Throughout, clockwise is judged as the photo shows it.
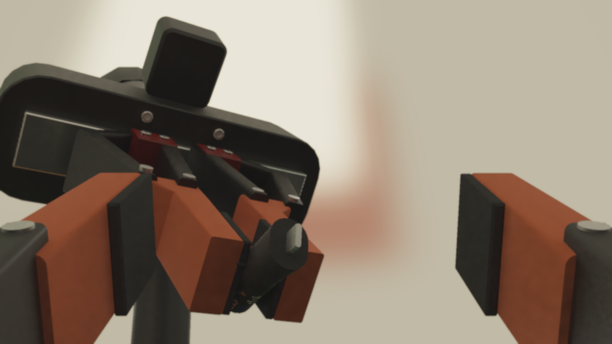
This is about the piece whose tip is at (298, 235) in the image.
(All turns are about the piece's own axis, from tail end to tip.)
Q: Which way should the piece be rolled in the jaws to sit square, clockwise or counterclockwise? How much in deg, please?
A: Counterclockwise, 7.8°
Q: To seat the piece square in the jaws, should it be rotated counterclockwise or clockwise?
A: Counterclockwise
